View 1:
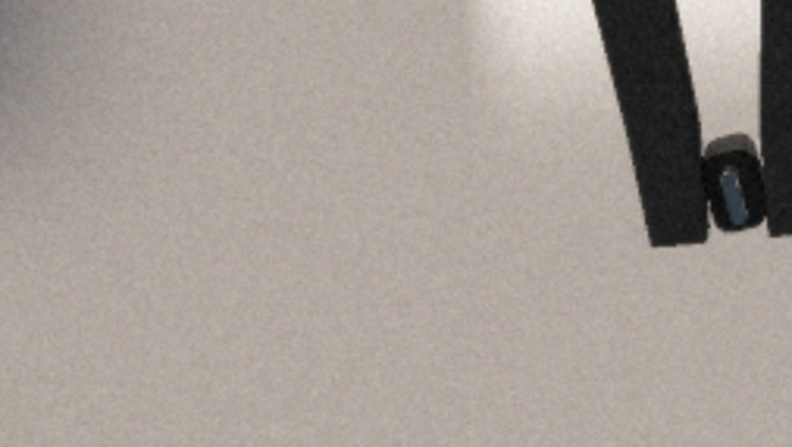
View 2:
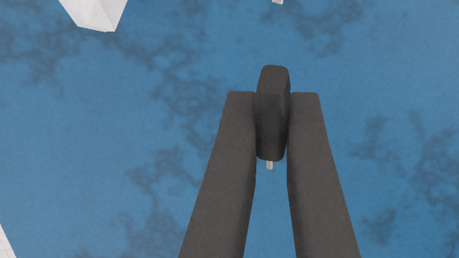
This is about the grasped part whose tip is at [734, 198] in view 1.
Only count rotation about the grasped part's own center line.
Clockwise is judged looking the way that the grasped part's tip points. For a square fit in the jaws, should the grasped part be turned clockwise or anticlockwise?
Anticlockwise
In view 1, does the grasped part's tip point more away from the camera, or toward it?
Toward
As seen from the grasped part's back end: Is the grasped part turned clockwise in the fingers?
Yes
